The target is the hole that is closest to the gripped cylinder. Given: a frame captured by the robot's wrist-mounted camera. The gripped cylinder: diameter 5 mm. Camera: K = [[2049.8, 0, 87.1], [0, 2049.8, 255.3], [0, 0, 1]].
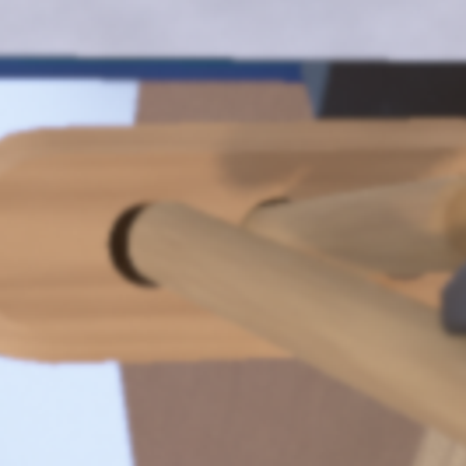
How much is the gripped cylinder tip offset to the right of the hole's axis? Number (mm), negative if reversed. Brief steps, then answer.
Tip at (165, 240), hole at (150, 244)
Gap along the axis ≈ 12.1 mm
Pushed straight in, it lands at (124, 245)
Its miss has a component of 26.1 px left
Scale that way ≈ 14.86 px/mm
Offset = 26.1 / 14.86 = 1.8 mm
=> -1.8

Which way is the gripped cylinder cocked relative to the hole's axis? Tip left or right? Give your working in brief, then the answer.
Tip at (165, 240)
30 mm back along its center line: (392, 347)
If it were straight, that would be at (309, 222)
The difference has a component of 88.5 px right
At about 20.89 px/mm, that's 88.5 / 20.89 = 4.2 mm
Its rear end leans asin(4.2 / 30) = 8° that way, so its tip points left
=> Left

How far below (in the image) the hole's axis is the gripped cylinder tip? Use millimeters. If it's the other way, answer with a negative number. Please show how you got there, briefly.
Tip at (165, 240), hole at (150, 244)
Gap along the axis ≈ 12.1 mm
Pushed straight in, it lands at (124, 245)
Its miss has a component of 0.6 px toward the bottom of the picture
Scale that way ≈ 15.18 px/mm
Offset = 0.6 / 15.18 = 0.0 mm
=> 0.0

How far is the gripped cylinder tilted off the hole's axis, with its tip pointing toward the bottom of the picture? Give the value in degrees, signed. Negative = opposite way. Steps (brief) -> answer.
Tip at (165, 240)
30 mm back along its center line: (392, 347)
If it were straight, that would be at (309, 222)
The difference has a component of 125.0 px toward the bottom of the picture
At about 21.77 px/mm, that's 125.0 / 21.77 = 5.7 mm
Its rear end leans asin(5.7 / 30) = 11° that way, so its tip points toward the top of the picture
=> -11
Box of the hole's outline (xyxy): [107, 201, 193, 288]
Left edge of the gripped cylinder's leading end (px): (134, 240)
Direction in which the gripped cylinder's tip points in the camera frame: [-0.32, -0.17, 0.93]
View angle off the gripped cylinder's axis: 23 degrees
